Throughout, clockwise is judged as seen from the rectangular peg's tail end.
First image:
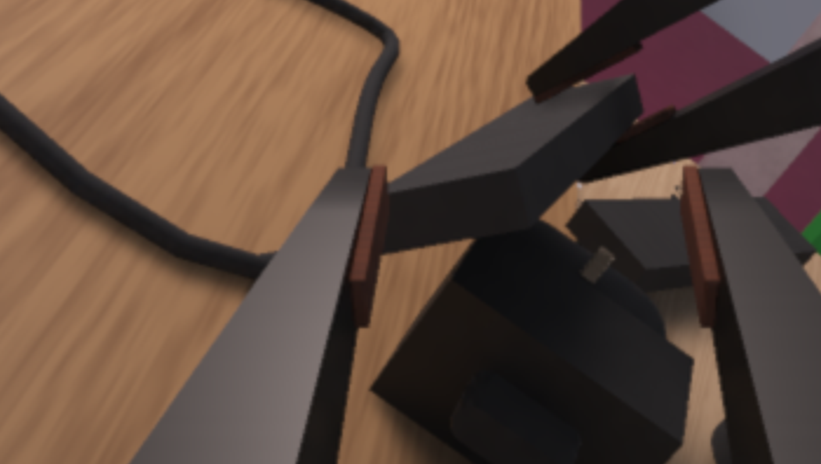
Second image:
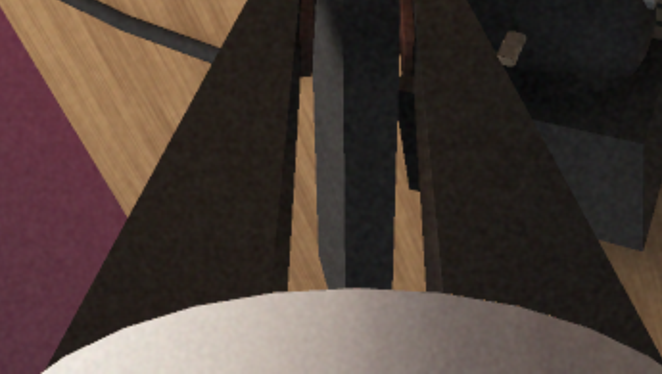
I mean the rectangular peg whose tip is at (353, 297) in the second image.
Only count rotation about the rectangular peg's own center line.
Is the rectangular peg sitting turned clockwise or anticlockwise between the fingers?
anticlockwise
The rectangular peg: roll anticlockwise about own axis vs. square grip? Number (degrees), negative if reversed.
15
